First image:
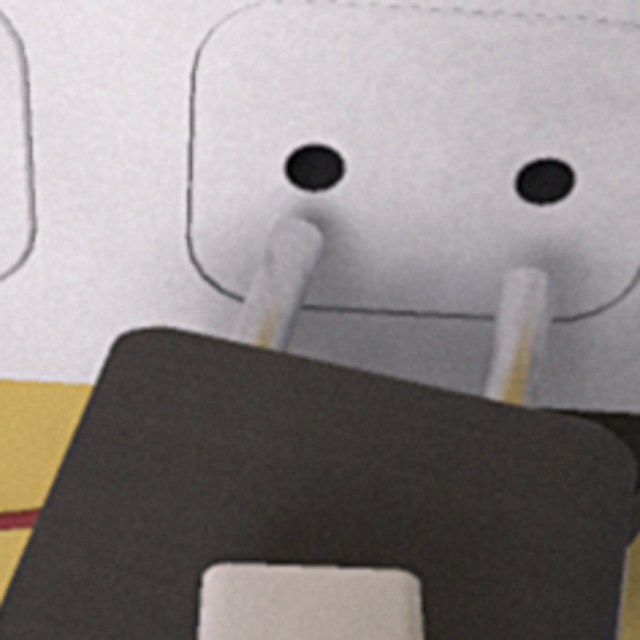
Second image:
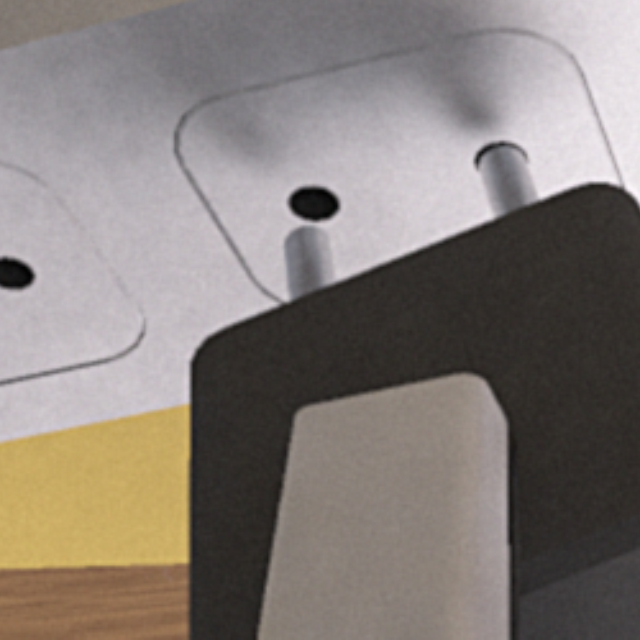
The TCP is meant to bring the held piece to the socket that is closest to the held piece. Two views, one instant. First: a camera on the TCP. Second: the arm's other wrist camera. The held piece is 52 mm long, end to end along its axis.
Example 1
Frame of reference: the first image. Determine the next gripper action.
Tilt the held piece's rear end 14° right and 5° to the near side, pivoting on its leading end. Move the held piece 1.9 mm right and 3.2 mm to the near side. Then slide it straight in.
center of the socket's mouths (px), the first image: [430, 175]
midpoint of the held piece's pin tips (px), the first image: [413, 256]
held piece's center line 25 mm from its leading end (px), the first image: [342, 520]
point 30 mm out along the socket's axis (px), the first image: [456, 455]
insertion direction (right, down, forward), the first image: [0.00, -0.63, 0.78]
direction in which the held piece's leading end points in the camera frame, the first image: [0.24, -0.70, 0.68]
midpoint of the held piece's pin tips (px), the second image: [404, 202]
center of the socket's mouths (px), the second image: [406, 182]
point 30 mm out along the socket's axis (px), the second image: [390, 450]
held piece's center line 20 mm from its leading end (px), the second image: [436, 343]
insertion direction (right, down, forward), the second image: [0.00, -0.63, 0.78]
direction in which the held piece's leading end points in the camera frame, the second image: [-0.18, -0.45, 0.88]
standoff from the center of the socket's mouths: 6.2 mm
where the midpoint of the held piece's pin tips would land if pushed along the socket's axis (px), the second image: [407, 154]
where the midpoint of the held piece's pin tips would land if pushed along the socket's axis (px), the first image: [409, 206]
